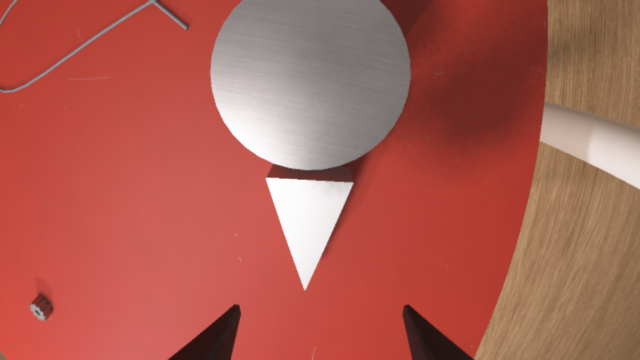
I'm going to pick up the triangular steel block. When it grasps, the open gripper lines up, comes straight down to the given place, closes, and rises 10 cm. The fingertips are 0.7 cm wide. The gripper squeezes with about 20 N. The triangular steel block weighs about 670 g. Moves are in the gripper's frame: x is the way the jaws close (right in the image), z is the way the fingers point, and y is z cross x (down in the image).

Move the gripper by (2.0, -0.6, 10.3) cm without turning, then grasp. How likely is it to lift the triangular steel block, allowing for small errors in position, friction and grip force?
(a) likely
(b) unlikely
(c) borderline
b

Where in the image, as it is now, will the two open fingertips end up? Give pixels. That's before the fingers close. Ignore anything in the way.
(295, 208) and (399, 207)

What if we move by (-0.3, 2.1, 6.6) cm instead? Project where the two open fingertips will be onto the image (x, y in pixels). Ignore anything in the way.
(260, 265) and (374, 265)

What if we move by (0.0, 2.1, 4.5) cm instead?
(259, 285) and (383, 285)

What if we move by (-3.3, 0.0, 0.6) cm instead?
(182, 295) and (334, 303)

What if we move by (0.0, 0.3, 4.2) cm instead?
(255, 265) and (387, 265)

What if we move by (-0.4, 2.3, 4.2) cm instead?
(253, 290) and (378, 291)

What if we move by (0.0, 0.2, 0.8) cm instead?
(244, 301) and (399, 302)

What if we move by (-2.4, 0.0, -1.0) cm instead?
(188, 317) and (356, 325)

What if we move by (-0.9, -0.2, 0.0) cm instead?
(222, 304) and (386, 306)
